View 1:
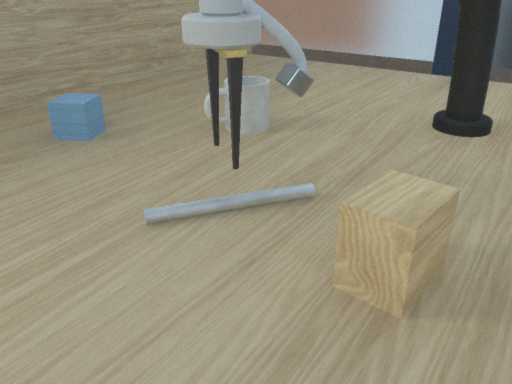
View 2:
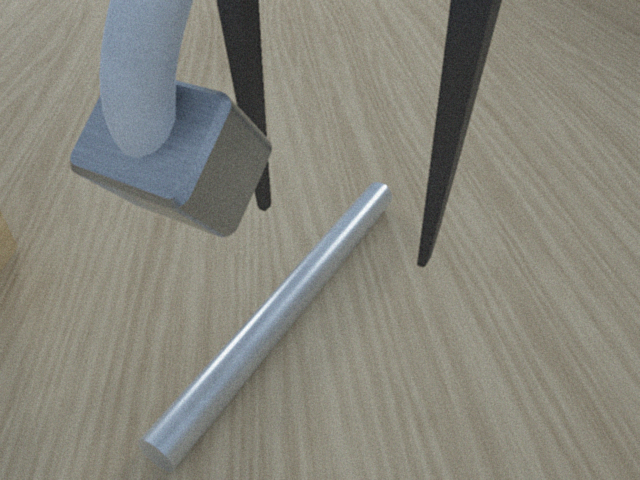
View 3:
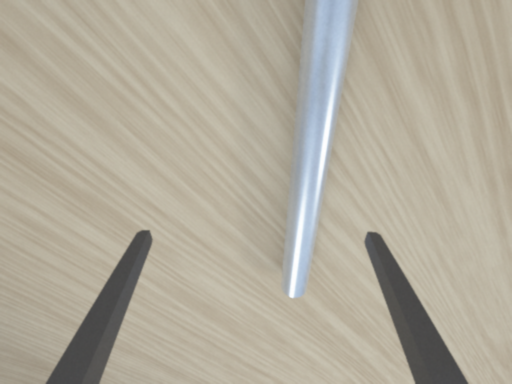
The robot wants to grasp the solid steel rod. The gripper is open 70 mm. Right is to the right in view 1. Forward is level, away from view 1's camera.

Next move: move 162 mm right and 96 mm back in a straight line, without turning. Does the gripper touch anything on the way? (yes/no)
yes
